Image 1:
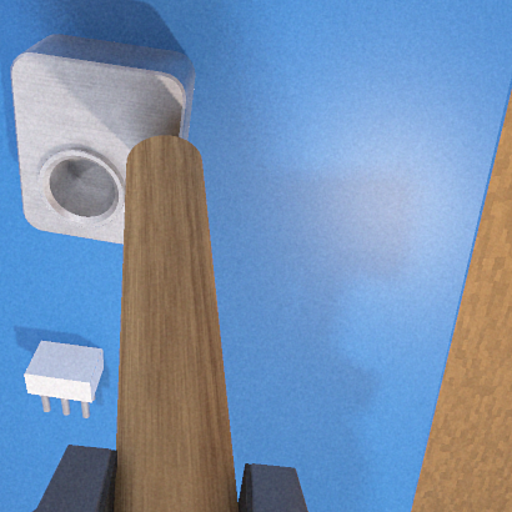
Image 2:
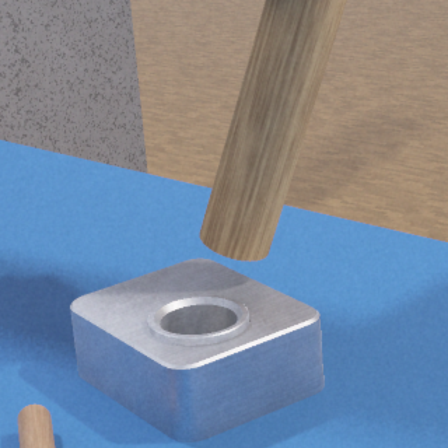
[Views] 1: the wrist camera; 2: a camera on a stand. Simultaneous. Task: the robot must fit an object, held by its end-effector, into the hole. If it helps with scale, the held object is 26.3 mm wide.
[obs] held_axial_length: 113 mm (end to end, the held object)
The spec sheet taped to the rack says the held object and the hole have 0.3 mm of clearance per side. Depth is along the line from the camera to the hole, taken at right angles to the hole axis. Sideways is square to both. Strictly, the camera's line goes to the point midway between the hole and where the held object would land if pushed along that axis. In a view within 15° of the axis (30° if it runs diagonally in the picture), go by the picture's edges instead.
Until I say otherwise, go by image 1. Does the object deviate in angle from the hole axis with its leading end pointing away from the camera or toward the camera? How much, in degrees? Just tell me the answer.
toward, 10 deg
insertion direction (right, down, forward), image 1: [0.13, -0.54, 0.83]
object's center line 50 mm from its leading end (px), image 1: (168, 287)
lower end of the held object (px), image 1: (164, 164)
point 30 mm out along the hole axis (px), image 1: (53, 234)
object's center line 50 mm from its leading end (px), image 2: (270, 120)
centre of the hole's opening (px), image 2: (198, 315)
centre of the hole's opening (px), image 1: (80, 191)
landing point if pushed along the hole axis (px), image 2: (236, 269)
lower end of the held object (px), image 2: (234, 242)
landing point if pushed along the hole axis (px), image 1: (169, 151)

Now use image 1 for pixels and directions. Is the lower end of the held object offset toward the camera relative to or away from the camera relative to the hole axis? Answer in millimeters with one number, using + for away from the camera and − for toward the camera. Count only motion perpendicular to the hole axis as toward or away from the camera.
-34

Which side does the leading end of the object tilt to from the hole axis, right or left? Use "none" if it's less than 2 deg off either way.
left

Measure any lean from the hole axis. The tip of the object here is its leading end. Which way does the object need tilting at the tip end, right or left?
Right

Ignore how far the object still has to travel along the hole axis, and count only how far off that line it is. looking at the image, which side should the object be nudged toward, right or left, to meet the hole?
left

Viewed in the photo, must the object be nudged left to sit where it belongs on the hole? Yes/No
Yes

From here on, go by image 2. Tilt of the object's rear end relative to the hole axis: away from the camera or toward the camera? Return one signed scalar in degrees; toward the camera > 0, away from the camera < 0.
6

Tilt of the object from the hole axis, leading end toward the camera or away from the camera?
away

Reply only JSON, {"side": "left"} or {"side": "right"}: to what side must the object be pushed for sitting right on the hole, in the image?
{"side": "left"}

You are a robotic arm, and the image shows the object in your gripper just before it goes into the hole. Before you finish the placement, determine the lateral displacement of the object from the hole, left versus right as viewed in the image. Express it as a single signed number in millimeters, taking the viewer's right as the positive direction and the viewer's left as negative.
+15 mm

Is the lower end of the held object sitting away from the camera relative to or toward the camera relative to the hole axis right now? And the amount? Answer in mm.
away, 38 mm

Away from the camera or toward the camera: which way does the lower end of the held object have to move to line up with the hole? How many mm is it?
toward, 38 mm
